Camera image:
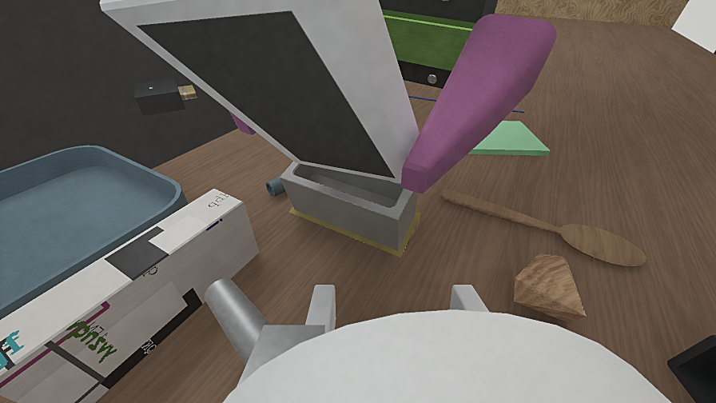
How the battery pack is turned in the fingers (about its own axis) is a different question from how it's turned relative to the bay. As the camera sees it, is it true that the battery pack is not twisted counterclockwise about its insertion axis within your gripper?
No

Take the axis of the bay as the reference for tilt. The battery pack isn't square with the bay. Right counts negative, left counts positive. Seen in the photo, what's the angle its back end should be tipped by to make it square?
-17°

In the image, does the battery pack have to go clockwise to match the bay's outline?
Yes.

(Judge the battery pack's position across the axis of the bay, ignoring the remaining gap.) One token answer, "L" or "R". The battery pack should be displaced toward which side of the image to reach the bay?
L

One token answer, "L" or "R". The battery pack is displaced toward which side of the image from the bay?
R

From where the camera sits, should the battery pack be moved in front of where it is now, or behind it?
behind

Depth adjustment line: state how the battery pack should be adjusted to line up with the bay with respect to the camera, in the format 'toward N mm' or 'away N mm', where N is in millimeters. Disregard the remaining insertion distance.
away 14 mm

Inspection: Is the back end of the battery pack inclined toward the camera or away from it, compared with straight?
The back end is inclined 15° toward the camera.

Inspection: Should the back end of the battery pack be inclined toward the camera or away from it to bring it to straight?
The back end should be inclined 15° away from the camera.

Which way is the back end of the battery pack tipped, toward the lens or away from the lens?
Toward the lens
